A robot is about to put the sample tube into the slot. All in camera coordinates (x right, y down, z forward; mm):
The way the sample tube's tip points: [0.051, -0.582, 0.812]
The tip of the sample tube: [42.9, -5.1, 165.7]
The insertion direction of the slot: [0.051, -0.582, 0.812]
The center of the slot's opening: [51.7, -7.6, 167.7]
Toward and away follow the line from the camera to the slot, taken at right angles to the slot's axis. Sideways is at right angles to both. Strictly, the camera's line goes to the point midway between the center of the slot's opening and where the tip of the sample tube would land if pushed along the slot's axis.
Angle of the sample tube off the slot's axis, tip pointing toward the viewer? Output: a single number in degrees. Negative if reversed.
0.0
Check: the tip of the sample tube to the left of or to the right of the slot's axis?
Left
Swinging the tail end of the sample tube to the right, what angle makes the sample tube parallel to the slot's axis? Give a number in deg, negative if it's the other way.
0.0
